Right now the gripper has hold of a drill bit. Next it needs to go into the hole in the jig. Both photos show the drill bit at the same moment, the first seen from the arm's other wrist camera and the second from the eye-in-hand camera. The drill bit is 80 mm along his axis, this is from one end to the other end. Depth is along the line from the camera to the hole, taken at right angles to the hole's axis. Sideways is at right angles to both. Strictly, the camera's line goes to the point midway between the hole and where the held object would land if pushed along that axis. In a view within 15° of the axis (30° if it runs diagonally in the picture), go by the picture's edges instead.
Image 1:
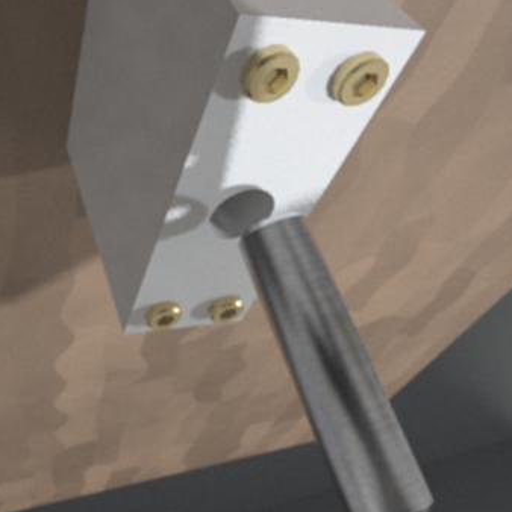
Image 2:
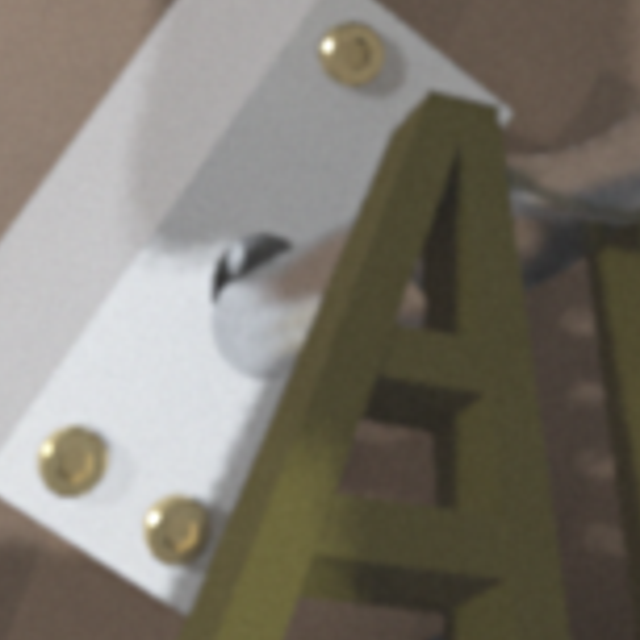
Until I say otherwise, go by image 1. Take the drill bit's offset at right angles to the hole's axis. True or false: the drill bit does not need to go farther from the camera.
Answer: False
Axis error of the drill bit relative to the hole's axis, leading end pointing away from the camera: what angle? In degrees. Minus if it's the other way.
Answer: -19
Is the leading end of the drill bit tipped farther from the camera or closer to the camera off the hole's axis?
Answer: closer
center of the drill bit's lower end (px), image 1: (269, 226)
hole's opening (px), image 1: (241, 215)
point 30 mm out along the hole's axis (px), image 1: (348, 416)
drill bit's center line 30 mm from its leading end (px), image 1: (369, 462)
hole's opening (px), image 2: (261, 286)
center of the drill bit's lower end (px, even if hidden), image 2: (257, 328)
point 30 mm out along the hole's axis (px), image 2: (399, 353)
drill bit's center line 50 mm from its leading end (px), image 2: (578, 185)
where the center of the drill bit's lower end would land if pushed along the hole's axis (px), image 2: (238, 317)
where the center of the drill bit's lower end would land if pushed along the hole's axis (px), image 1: (252, 196)
